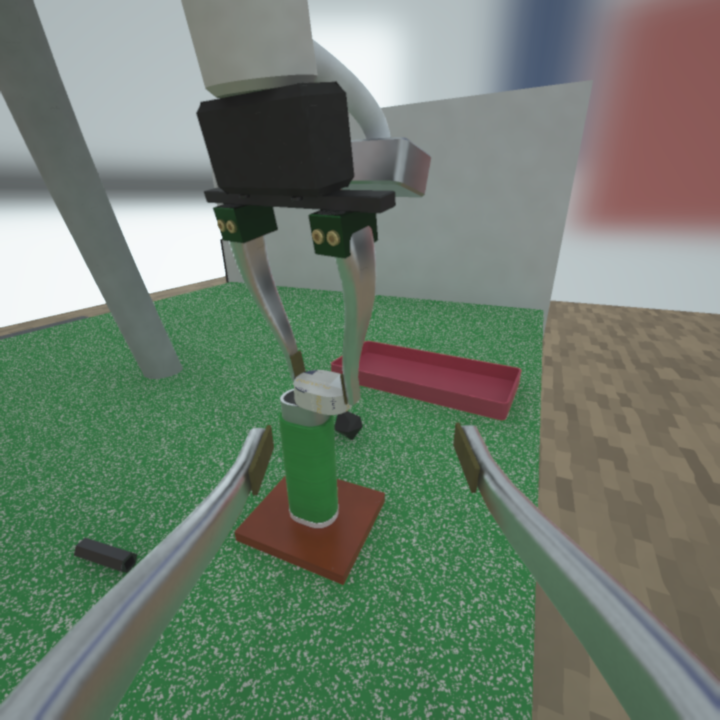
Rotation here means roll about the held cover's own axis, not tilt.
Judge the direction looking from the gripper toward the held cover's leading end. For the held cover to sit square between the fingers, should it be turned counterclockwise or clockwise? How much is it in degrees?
Clockwise, 12 degrees
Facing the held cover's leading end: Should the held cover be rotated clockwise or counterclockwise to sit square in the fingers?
Counterclockwise
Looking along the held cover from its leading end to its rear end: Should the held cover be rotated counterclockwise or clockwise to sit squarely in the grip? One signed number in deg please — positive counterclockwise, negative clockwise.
12
